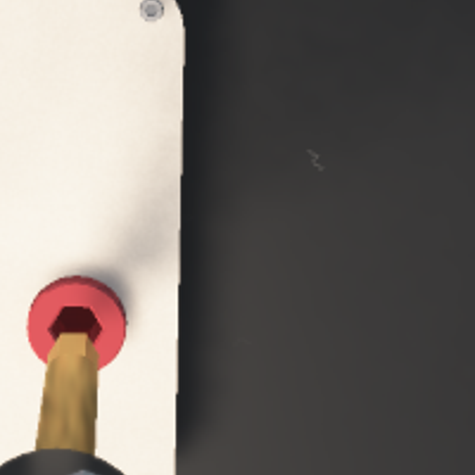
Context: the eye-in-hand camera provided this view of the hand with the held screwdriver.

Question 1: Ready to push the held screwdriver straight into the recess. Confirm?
Yes. It's lined up and straight, so push it straight in.
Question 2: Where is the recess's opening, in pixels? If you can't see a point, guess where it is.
(76, 329)
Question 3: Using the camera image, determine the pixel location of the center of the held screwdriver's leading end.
(73, 353)
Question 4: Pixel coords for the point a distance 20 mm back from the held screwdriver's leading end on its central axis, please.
(69, 405)
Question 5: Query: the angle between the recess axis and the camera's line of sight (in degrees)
21.5°
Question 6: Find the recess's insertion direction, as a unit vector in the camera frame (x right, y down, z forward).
[0.02, -0.24, 0.97]
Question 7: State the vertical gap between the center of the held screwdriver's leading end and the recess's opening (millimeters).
11 mm
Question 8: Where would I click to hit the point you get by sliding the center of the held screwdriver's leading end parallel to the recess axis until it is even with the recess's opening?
(76, 329)
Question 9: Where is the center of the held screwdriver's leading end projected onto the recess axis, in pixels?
(74, 353)
